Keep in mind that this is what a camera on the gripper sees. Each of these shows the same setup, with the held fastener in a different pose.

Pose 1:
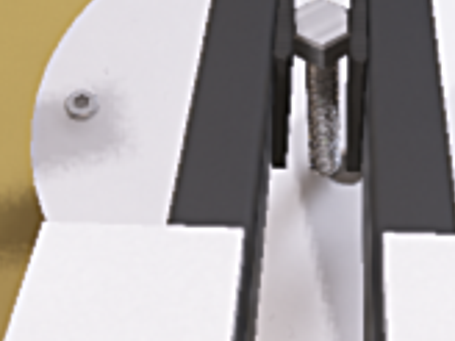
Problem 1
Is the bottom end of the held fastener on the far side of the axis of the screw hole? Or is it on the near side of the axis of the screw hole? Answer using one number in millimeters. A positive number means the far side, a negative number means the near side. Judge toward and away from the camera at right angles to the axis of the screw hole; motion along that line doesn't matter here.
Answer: 0.4

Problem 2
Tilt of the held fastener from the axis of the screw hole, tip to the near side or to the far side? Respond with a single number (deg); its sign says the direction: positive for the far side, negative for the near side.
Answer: -0.4

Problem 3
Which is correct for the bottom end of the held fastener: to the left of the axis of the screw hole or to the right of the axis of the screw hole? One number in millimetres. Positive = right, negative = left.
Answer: -3.6

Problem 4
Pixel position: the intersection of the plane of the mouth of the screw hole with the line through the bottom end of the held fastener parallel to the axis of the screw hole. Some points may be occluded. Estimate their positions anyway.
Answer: [324, 163]

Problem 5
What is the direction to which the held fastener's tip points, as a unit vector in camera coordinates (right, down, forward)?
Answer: [-0.01, 0.60, 0.80]

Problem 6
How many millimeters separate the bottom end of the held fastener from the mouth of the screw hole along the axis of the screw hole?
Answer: 0.2 mm

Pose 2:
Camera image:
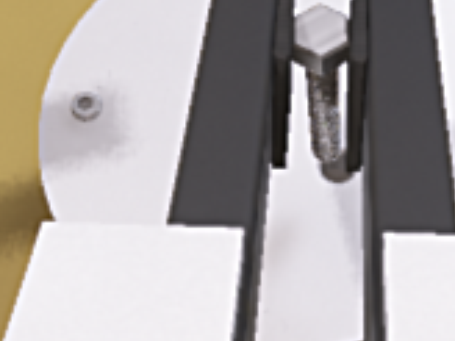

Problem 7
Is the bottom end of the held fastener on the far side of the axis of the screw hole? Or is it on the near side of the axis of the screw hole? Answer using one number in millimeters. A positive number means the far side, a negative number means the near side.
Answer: -2.2

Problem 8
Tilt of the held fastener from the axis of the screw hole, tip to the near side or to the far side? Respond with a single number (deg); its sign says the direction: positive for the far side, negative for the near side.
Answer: 1.8

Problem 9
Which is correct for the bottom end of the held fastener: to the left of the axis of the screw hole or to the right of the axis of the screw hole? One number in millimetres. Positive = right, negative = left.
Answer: -2.0

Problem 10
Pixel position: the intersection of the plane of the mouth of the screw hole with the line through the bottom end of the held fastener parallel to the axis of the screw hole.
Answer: [324, 176]

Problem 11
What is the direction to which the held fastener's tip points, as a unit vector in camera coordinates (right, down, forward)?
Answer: [0.00, 0.52, 0.86]

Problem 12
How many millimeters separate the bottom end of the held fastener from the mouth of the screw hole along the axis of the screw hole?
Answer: 10.3 mm

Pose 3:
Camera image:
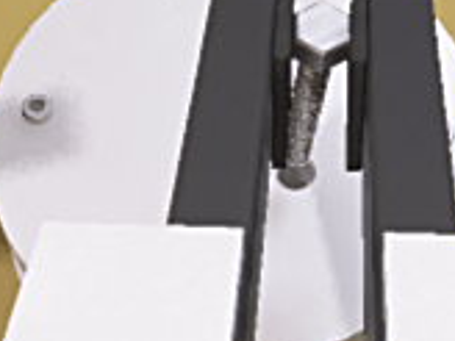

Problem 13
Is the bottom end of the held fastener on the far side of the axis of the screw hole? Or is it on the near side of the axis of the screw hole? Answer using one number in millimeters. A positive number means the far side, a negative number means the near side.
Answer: 0.0

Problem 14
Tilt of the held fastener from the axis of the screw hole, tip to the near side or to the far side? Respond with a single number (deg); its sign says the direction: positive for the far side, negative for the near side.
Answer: 2.8

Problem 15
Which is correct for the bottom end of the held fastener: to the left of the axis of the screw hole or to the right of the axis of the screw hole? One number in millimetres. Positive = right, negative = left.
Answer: 0.0

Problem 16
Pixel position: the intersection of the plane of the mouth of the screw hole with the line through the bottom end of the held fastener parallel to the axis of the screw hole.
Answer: [294, 172]

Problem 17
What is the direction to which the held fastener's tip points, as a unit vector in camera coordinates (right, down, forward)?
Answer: [-0.14, 0.54, 0.83]

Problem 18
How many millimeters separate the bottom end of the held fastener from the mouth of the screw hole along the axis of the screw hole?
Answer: 6.3 mm

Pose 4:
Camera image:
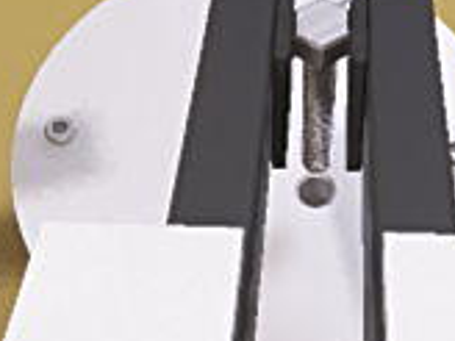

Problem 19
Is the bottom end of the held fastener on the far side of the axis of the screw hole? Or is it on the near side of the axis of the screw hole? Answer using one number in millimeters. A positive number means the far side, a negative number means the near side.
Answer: 0.0

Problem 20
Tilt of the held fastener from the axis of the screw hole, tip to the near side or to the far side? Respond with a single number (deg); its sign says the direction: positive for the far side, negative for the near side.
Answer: 0.0

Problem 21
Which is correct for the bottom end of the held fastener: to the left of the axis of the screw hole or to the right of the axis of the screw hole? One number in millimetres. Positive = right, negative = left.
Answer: 0.0

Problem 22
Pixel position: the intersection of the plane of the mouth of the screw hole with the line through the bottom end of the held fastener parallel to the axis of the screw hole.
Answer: [315, 190]

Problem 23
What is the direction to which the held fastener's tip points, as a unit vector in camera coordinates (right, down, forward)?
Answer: [-0.04, 0.59, 0.80]

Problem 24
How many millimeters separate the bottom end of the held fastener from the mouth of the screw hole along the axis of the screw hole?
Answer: 9.6 mm
